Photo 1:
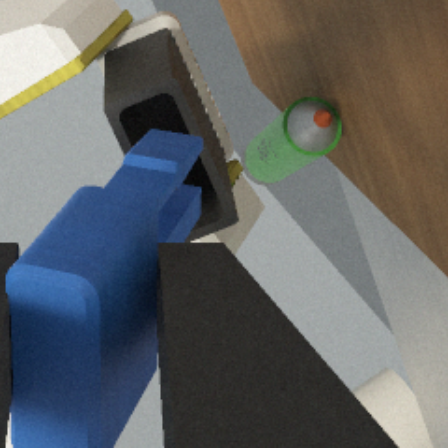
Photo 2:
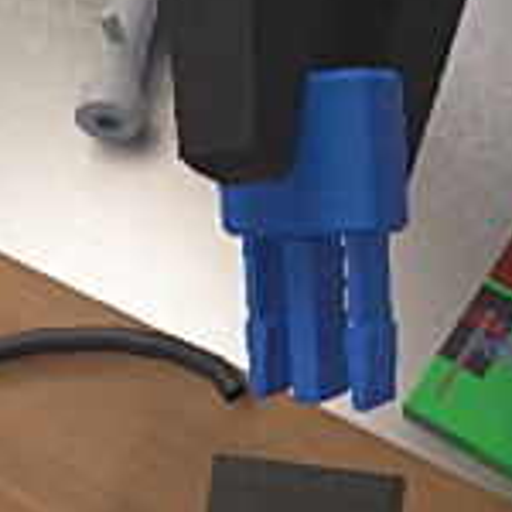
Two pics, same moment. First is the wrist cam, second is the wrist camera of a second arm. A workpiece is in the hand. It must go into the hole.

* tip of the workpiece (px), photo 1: (175, 194)
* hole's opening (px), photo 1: (171, 165)
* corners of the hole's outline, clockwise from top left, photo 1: (115, 111), (170, 89), (227, 217), (173, 238)
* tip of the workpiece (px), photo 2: (322, 398)
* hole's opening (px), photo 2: (312, 465)
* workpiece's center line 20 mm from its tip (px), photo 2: (313, 235)
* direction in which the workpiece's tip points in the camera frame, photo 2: [0.07, 0.97, 0.25]
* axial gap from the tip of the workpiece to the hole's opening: 8.4 mm
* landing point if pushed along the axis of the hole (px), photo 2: (314, 466)
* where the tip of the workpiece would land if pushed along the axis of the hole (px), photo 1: (172, 166)

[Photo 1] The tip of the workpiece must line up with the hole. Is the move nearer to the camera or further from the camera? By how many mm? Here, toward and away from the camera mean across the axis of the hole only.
0.2 mm nearer

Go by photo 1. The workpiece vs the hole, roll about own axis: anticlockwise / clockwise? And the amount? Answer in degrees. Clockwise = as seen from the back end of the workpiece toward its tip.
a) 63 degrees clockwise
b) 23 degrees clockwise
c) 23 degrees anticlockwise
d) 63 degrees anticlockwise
b

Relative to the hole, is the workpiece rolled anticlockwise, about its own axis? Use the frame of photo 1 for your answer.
no

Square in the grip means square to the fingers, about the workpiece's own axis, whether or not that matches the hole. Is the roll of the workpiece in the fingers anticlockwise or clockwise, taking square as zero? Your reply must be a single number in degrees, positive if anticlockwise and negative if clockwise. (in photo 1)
+1

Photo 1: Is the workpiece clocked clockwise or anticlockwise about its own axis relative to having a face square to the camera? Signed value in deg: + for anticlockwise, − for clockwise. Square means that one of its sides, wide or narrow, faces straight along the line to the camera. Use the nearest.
+30

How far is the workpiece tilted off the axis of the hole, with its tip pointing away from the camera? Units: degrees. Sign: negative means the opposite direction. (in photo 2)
+19
